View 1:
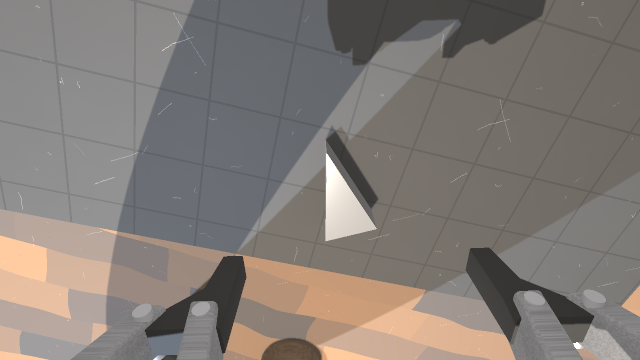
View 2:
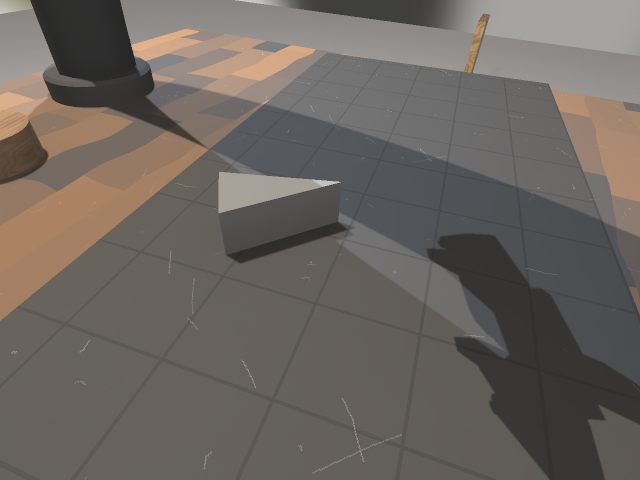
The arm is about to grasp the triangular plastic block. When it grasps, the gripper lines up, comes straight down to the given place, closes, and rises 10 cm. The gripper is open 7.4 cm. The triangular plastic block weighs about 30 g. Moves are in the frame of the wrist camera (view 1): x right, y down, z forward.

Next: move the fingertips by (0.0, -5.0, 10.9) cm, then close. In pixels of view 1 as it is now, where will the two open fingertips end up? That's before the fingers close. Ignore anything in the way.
(282, 148) and (393, 144)

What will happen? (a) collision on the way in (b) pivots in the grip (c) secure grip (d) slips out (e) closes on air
c

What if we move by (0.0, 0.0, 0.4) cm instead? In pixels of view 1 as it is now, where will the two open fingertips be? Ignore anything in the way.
(247, 264) and (462, 257)

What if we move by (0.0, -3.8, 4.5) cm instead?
(266, 161) and (424, 156)

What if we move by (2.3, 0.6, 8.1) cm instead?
(316, 239) and (443, 235)

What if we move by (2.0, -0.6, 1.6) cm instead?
(307, 241) and (502, 234)
